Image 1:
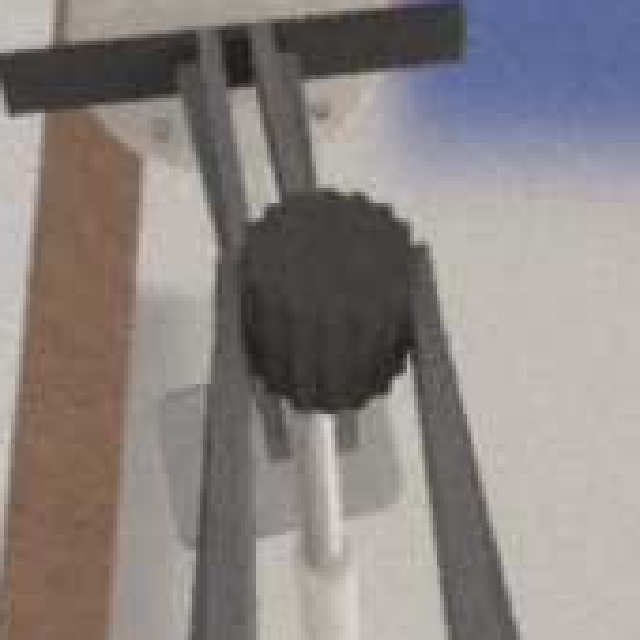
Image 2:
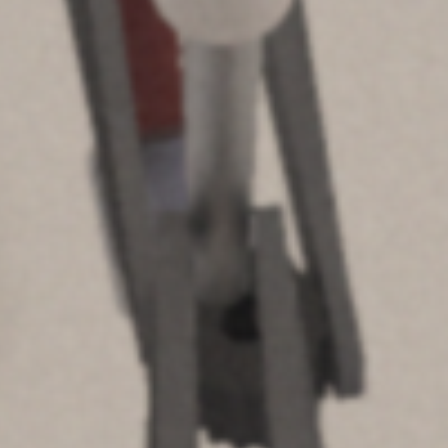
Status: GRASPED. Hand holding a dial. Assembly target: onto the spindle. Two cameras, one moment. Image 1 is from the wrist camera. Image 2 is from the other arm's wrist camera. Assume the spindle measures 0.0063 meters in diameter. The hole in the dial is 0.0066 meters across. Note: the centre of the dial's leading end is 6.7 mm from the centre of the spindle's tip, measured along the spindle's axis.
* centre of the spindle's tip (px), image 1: (307, 392)
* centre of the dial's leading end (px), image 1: (327, 347)
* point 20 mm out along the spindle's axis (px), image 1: (299, 303)
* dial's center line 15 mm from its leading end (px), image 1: (329, 261)
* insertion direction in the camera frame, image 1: [0.03, 0.57, 0.82]
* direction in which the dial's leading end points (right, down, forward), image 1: [-0.02, 0.68, 0.74]
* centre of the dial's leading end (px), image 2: (245, 317)
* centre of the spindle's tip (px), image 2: (219, 281)
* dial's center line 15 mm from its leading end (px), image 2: (252, 376)
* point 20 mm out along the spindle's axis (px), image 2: (218, 345)
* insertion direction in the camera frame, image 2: [0.03, -0.43, -0.90]
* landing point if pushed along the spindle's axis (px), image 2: (246, 295)
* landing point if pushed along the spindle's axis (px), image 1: (329, 375)

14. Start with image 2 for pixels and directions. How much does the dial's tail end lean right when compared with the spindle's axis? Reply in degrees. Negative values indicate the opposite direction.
5

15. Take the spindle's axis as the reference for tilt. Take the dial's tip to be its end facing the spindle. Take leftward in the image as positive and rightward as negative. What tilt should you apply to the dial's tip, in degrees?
-5°

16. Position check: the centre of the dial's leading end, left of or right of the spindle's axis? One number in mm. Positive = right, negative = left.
3

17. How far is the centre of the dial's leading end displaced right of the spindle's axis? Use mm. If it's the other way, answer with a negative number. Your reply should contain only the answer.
3

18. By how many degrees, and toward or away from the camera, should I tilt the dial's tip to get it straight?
7 degrees, toward the camera.

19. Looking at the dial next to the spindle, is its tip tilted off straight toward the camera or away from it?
Its tip is tilted off away from the camera.

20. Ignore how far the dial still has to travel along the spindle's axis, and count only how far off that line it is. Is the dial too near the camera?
Yes

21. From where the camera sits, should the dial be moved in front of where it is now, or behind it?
behind
